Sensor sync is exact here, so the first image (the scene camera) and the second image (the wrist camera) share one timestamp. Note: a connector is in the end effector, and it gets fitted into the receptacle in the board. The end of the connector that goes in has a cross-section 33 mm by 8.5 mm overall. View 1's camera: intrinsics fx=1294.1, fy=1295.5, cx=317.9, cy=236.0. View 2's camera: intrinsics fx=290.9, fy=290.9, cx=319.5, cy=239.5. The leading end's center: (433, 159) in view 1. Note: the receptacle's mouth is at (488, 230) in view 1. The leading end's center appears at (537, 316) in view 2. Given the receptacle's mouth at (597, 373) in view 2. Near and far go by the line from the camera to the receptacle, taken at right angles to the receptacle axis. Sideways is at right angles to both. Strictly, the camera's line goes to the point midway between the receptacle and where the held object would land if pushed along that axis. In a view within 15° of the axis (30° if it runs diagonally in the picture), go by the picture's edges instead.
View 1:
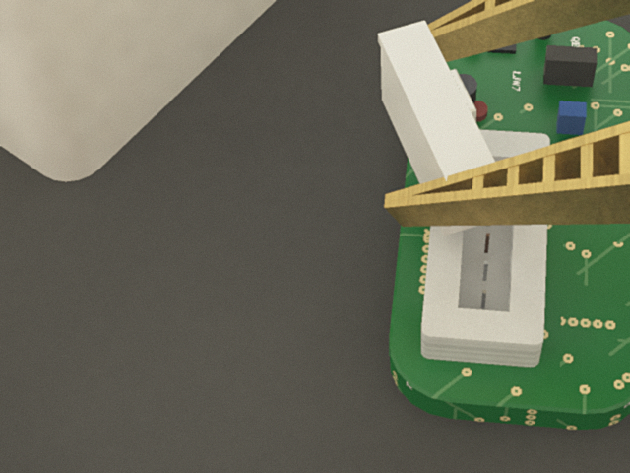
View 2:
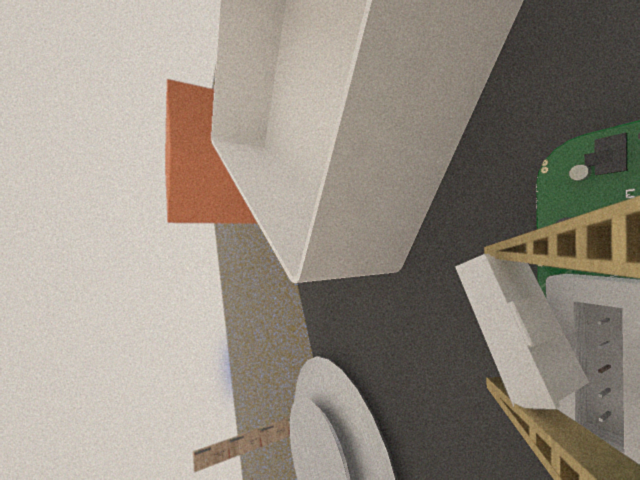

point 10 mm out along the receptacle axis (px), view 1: (491, 198)
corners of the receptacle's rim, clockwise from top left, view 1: (468, 154), (517, 157), (509, 312), (457, 308)
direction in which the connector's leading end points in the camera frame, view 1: [0.05, 0.54, 0.84]
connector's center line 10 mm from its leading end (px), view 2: (517, 322)
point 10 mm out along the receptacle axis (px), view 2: (579, 383)
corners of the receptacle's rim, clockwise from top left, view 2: (573, 301), (622, 308), (624, 452), (575, 430)
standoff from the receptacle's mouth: 4 mm
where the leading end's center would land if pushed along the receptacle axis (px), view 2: (544, 314)
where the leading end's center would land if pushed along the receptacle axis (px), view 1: (432, 172)
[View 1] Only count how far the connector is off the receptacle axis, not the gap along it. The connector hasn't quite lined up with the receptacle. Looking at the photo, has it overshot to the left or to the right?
It has overshot to the left.
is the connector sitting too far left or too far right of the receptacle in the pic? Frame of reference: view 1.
too far left
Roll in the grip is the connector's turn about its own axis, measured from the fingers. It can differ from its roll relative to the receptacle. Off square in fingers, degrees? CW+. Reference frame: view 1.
-25°
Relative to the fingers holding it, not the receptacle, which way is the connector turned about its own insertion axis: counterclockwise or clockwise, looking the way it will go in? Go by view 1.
Counterclockwise
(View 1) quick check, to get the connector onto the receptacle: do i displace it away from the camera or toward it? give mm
toward the camera, 12 mm
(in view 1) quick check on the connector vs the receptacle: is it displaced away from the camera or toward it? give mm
away from the camera, 12 mm
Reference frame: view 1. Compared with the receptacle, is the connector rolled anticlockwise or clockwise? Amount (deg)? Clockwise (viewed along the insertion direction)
25° anticlockwise
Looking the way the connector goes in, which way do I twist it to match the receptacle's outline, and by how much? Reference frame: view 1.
Clockwise, 25°
